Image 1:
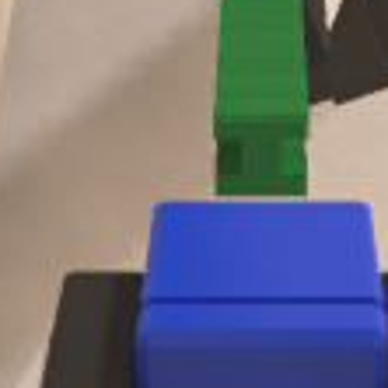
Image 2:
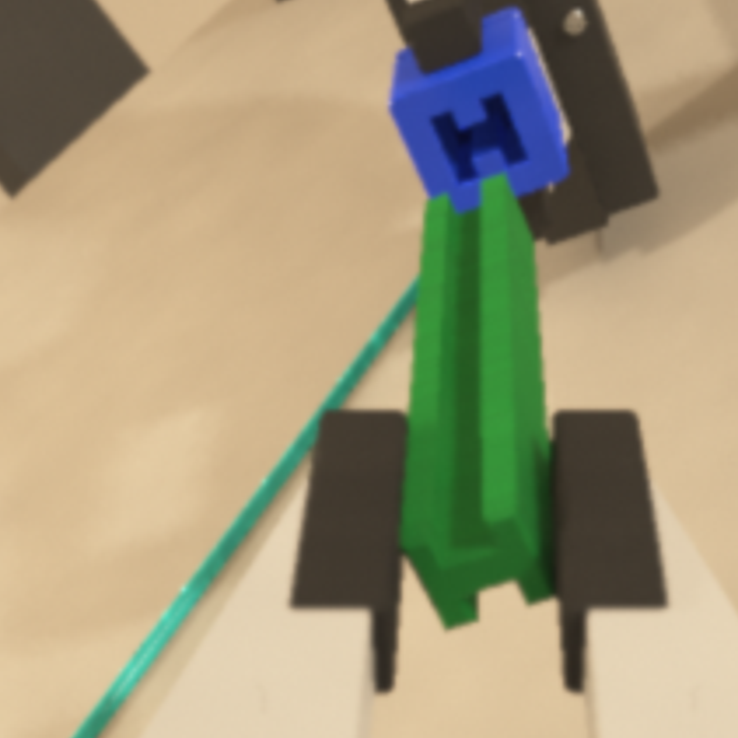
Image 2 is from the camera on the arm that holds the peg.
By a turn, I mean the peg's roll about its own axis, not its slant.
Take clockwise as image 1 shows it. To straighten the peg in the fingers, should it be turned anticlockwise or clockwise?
anticlockwise
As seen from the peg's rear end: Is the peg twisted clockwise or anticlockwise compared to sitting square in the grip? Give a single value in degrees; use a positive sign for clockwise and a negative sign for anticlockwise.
-22
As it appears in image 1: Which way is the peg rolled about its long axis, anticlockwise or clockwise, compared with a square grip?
clockwise
